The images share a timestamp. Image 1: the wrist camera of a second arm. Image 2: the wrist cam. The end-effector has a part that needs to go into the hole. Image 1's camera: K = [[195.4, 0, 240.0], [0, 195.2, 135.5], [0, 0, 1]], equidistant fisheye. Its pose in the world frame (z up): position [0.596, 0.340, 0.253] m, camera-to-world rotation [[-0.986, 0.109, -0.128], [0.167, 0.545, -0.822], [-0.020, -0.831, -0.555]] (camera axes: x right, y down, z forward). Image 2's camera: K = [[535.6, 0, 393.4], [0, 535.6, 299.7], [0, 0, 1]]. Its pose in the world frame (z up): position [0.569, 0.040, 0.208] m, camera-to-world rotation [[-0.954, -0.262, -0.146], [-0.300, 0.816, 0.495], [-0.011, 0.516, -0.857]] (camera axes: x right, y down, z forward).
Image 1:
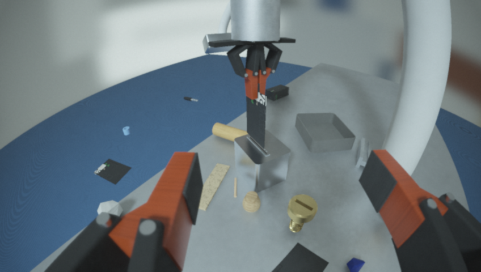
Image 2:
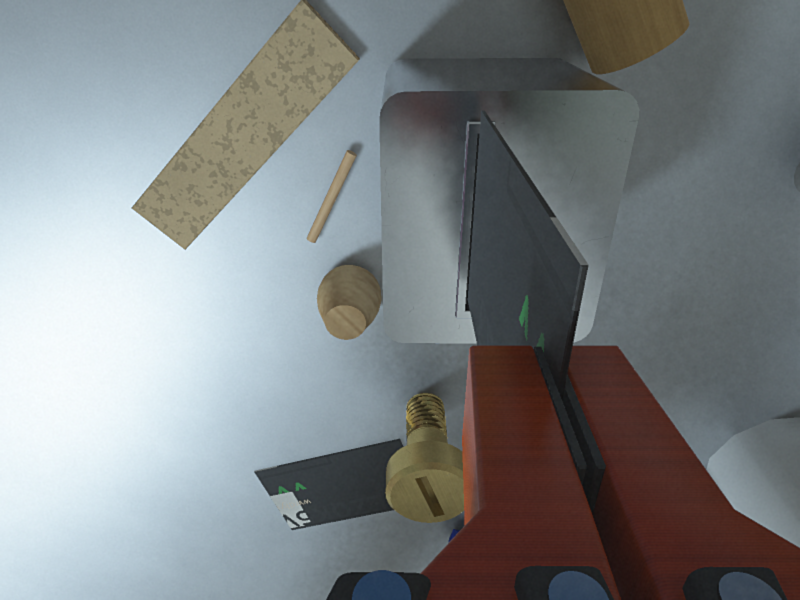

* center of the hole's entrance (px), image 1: [257, 144]
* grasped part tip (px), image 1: [255, 140]
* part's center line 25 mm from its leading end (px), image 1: [255, 127]
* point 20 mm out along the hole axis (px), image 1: [258, 134]
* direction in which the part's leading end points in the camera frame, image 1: [0.03, 0.84, 0.54]
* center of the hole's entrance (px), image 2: [473, 230]
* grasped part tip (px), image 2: [475, 213]
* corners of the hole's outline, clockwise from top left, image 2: [477, 135], [484, 135], [470, 310], [464, 310]
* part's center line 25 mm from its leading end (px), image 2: [487, 252]
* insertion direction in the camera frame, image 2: [0.01, -0.52, 0.86]
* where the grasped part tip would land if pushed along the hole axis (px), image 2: [473, 207]
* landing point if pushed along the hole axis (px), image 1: [255, 142]
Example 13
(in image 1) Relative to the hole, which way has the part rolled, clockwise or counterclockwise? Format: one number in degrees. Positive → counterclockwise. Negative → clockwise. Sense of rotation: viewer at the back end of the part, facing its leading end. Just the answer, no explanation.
0
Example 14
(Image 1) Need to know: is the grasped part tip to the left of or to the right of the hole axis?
left
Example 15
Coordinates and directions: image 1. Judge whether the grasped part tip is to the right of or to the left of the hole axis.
left
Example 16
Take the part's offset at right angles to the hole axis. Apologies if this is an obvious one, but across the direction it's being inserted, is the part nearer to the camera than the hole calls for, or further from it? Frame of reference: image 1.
further
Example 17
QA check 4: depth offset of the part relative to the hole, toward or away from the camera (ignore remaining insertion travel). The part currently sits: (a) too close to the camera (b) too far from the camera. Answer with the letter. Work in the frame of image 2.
a
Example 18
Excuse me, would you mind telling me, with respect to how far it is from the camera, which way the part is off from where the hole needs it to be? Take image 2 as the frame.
Too near the camera
